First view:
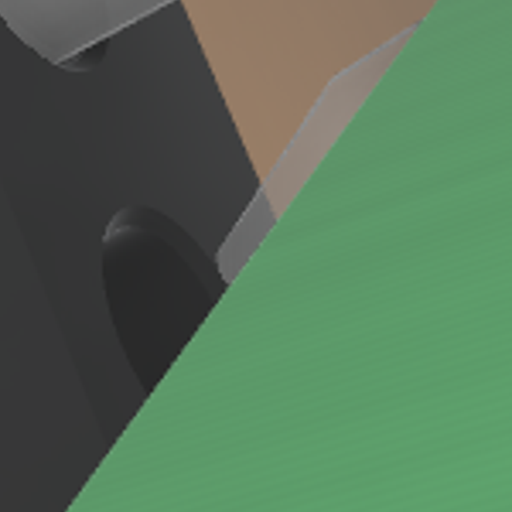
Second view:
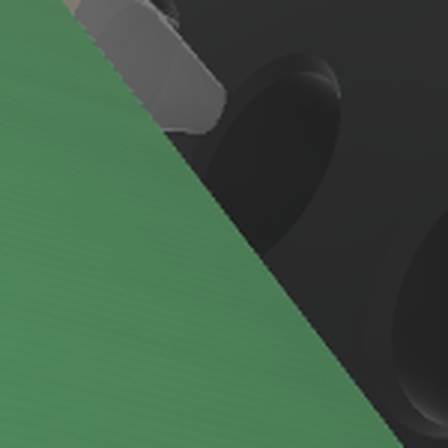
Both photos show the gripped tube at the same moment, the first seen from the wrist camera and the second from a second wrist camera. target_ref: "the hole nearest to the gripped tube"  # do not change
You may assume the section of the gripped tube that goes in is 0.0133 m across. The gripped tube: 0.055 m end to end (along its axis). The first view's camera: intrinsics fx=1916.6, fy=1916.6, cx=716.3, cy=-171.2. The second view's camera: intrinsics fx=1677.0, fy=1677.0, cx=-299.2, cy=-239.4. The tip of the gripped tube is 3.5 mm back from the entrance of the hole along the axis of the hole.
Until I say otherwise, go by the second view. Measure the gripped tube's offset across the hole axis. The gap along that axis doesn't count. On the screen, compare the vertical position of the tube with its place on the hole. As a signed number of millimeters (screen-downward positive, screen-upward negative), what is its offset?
-1.4 mm
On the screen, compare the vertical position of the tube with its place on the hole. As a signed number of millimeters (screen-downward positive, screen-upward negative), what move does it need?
+1.4 mm
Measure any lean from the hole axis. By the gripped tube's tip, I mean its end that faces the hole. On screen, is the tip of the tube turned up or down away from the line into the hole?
up
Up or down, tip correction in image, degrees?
Down 4°
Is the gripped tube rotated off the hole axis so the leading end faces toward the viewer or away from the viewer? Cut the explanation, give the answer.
toward
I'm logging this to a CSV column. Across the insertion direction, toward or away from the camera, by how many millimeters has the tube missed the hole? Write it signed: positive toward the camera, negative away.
-1.7
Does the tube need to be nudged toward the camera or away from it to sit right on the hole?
Toward it
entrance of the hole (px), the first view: [185, 328]
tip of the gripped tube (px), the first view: [235, 273]
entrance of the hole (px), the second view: [255, 160]
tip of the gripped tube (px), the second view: [211, 109]
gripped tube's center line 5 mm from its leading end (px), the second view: [145, 76]
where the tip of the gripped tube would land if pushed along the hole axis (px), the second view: [254, 135]
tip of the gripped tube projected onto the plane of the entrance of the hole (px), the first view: [184, 299]
